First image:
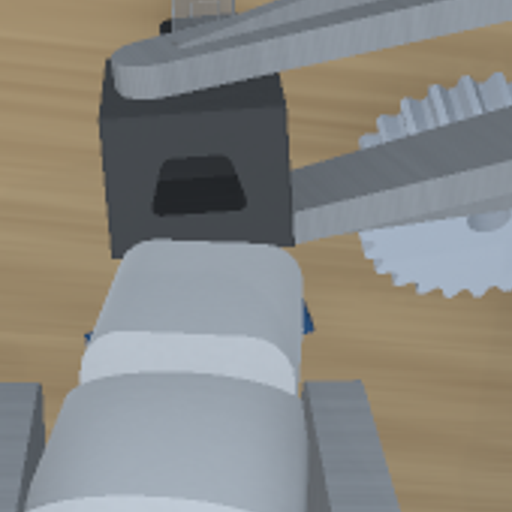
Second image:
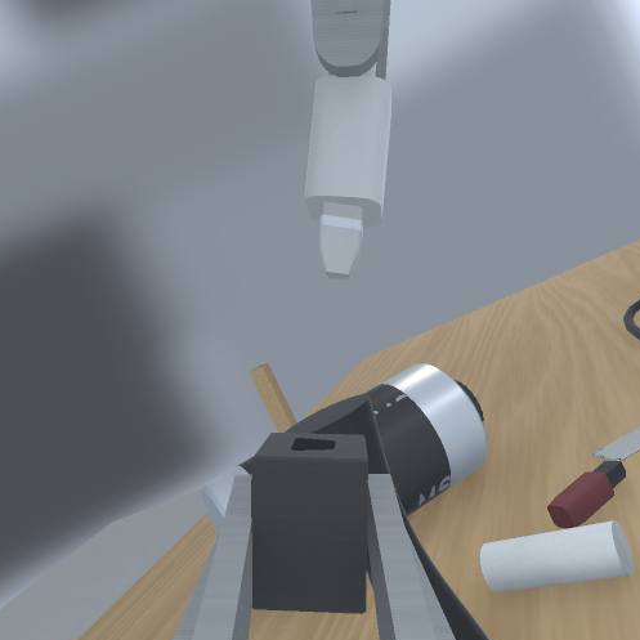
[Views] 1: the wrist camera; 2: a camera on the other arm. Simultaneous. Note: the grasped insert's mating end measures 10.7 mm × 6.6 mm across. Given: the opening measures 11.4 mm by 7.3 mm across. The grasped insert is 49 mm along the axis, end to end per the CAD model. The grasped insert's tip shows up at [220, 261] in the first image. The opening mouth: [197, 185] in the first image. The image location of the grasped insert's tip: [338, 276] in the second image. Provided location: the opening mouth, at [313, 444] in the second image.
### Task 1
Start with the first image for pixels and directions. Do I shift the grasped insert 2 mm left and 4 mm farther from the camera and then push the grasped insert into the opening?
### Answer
Not yet. Swing the grasped insert's tail end 7° right and 4° farther from the camera, pivoting on its tip. Roll it 4° counterclockwise, as seen from its tail end. Then make that move, and slide it straight in.
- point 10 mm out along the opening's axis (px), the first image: [199, 220]
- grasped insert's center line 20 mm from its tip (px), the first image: [200, 348]
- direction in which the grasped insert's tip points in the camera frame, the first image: [0.12, -0.21, 0.97]
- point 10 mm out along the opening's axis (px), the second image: [314, 385]
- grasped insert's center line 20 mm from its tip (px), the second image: [349, 160]
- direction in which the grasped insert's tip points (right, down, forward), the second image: [-0.10, 0.99, -0.10]
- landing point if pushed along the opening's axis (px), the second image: [335, 447]
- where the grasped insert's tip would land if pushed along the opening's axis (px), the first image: [211, 154]
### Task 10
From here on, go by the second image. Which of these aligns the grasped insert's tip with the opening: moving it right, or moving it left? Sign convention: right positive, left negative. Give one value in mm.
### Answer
-4
